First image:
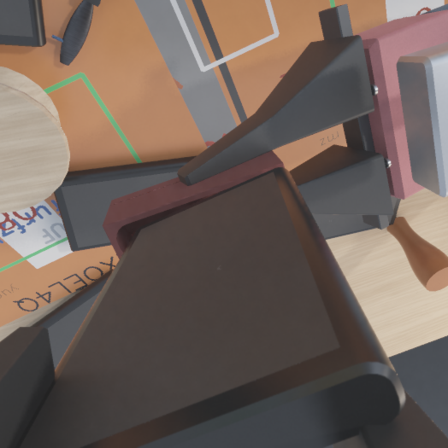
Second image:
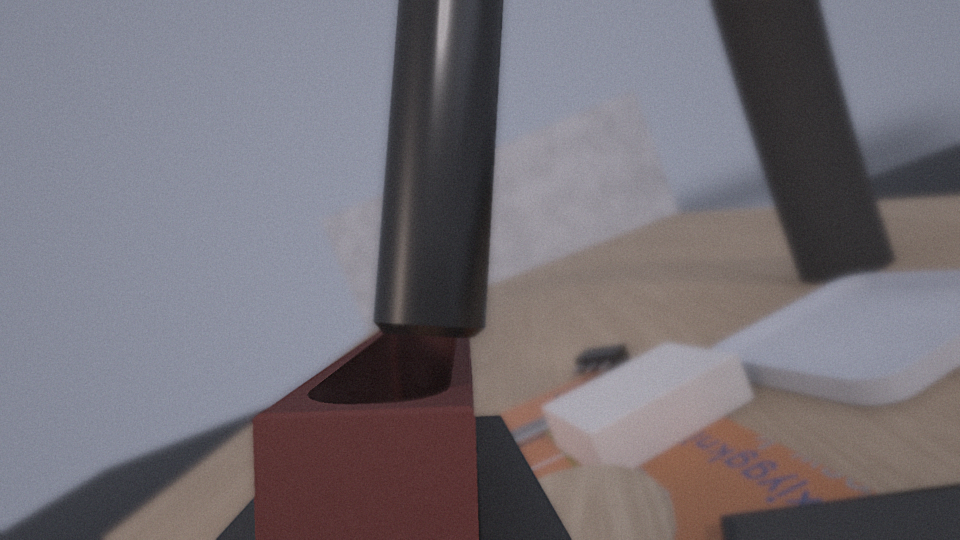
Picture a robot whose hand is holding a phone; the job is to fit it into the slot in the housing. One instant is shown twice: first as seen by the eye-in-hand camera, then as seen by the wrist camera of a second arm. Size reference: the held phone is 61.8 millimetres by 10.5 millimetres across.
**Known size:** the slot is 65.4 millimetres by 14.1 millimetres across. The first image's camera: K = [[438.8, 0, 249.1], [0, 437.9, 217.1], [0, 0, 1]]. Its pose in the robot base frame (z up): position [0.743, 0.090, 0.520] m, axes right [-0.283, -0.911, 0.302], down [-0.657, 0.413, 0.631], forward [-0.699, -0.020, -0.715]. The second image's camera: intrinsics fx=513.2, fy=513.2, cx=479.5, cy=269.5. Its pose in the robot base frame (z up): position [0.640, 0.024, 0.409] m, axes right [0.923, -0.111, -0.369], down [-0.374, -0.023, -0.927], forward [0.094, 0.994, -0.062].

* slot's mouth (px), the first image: (202,216)
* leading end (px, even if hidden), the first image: (213,209)
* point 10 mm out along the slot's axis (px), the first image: (203,227)
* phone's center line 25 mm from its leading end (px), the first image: (209,234)
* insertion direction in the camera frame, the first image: [-0.16, -0.37, 0.91]
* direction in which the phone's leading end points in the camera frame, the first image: [-0.04, -0.33, 0.94]
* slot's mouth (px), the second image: (409,347)
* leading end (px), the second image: (422,330)
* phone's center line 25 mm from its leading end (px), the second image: (433,160)
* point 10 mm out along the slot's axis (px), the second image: (407,282)
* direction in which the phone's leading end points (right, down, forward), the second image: [-0.06, 0.99, -0.11]
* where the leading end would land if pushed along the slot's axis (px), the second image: (422,352)
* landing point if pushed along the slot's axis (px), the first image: (212,206)
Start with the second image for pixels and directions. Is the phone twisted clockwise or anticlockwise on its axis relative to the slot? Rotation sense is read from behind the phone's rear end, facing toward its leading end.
anticlockwise
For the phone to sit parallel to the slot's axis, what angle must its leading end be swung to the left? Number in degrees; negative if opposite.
-6
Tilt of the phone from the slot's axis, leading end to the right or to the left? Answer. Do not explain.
left
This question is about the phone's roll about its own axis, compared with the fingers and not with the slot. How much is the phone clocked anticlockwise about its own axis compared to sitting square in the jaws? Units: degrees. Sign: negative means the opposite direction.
24
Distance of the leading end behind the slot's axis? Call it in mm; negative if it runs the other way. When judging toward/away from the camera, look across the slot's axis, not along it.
-5
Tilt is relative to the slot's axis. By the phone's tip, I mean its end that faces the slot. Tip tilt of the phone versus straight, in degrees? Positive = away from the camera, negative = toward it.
-6°
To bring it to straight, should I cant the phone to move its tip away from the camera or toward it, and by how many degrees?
Tip away from the camera, 6°
